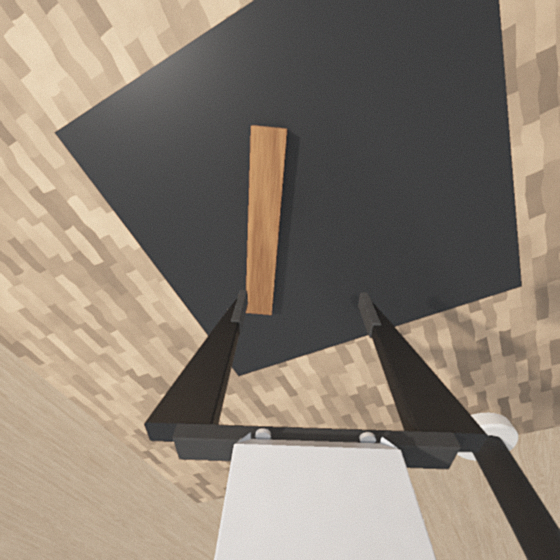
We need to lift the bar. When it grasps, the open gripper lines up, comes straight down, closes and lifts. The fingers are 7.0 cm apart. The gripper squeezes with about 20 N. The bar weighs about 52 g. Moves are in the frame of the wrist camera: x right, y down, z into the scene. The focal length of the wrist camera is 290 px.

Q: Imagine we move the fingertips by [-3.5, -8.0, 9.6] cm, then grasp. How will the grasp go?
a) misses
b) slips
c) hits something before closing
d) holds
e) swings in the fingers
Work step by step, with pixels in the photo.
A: Open fingertips: [223, 208] and [295, 209]
Their height above the table: 0.6 cm
Way in: clear.
The fingers overlap it by 1.0 cm from their tips.
Width at the pads: 2.9 cm
Once gripped, the pads press on it head-on.
Weight: about 52 g
Center of mass: [263, 233], 2.4 cm horizontally from the middle of where it's gripped
The pads can hold that.
Answer: d

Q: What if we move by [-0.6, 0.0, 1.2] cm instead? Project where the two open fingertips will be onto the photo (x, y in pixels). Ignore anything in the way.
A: [241, 295] and [344, 298]

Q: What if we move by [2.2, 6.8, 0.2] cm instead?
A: [282, 402] and [393, 405]
